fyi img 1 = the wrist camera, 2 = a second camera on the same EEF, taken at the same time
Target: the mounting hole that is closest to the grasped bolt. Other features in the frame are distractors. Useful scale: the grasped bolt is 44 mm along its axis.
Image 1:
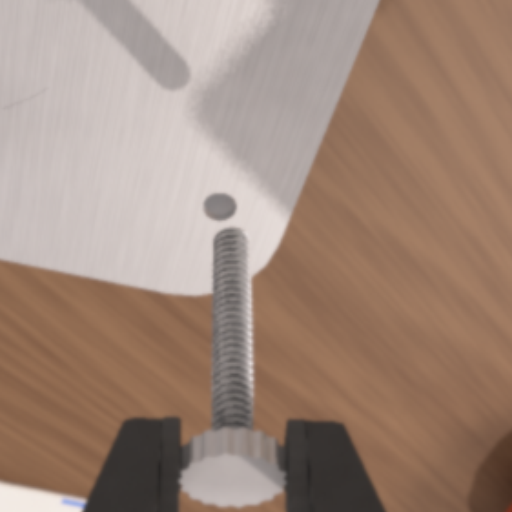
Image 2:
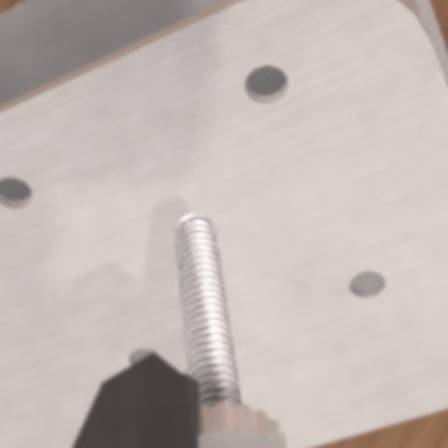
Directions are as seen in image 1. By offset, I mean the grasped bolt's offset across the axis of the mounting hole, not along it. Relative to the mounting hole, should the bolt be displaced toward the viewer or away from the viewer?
Away from the viewer
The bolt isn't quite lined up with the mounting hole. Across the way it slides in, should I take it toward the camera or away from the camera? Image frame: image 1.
away
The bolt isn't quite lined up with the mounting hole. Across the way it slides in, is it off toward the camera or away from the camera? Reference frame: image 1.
toward
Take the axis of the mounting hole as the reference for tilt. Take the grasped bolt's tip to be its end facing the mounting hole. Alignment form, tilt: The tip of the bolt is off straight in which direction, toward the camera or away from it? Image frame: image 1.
The tip is off straight by 6.0° toward the camera.
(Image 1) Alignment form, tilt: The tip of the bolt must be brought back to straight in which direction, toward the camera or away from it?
The tip must be brought back 6.0° away from the camera.
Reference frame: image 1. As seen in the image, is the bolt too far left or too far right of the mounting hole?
Too far right
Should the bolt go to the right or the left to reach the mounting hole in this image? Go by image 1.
The left
